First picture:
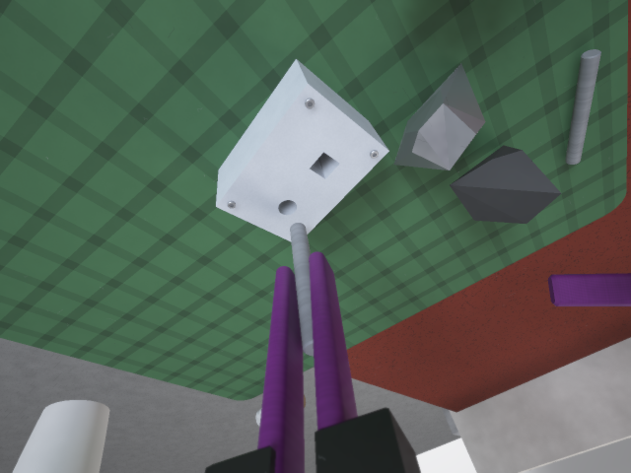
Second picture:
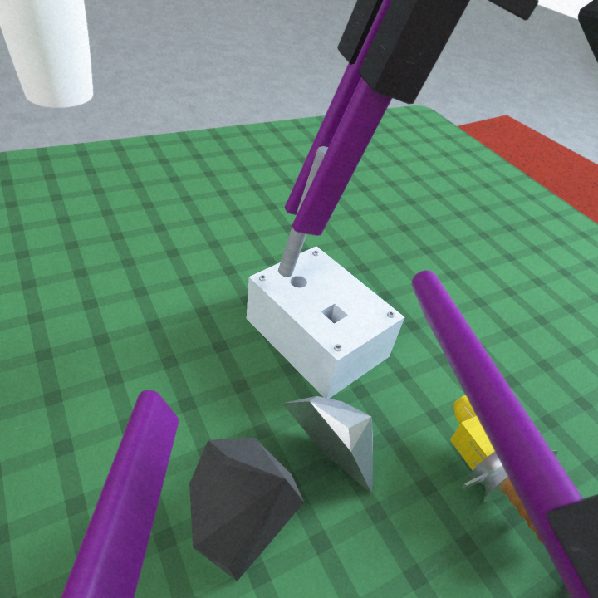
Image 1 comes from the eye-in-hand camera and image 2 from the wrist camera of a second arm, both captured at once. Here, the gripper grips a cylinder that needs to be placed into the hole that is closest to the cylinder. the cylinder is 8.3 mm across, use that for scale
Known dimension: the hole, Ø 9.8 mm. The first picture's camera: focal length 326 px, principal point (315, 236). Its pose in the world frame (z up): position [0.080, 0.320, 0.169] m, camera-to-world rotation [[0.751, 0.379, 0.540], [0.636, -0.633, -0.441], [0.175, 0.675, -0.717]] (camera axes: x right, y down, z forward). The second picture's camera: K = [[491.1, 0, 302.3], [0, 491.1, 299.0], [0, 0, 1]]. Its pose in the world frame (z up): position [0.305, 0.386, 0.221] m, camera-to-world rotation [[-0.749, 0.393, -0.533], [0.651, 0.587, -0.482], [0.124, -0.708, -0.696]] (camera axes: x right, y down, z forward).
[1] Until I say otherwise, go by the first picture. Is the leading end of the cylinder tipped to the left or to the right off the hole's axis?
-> right
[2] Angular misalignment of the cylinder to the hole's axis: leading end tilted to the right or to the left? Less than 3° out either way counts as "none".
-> none
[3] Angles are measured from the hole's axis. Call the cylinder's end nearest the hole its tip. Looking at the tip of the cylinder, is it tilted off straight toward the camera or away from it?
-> Away
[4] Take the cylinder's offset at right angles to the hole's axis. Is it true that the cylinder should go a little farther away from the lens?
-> No
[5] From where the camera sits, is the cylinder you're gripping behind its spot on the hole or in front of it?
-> Behind
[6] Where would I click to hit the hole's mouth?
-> (287, 207)
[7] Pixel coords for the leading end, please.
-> (297, 228)
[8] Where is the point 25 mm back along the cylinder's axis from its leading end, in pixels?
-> (302, 258)
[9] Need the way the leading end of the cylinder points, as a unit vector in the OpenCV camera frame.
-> [-0.12, -0.56, 0.82]
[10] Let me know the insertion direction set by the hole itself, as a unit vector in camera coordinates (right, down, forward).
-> [-0.17, -0.67, 0.72]
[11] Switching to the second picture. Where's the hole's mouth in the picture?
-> (298, 281)
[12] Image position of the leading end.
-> (285, 272)
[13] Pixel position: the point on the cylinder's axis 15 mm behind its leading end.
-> (292, 251)
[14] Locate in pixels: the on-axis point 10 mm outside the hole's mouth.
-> (300, 268)
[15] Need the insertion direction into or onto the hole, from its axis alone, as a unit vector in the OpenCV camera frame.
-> [-0.12, 0.71, 0.70]
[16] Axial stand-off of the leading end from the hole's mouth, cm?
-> 0.82 cm
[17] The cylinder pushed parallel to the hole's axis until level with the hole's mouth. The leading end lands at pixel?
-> (283, 283)
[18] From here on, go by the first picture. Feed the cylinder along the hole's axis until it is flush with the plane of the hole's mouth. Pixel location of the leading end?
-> (295, 218)
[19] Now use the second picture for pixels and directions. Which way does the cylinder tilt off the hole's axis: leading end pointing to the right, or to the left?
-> left
